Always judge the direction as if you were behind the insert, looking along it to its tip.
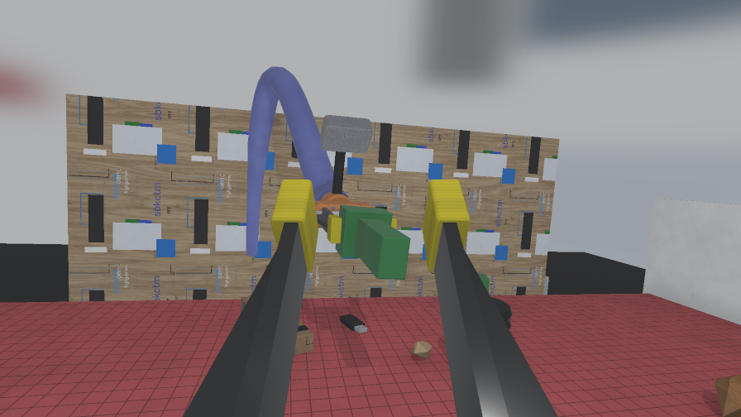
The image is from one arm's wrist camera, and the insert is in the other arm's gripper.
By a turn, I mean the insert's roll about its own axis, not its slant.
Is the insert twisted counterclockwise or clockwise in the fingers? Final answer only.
counterclockwise
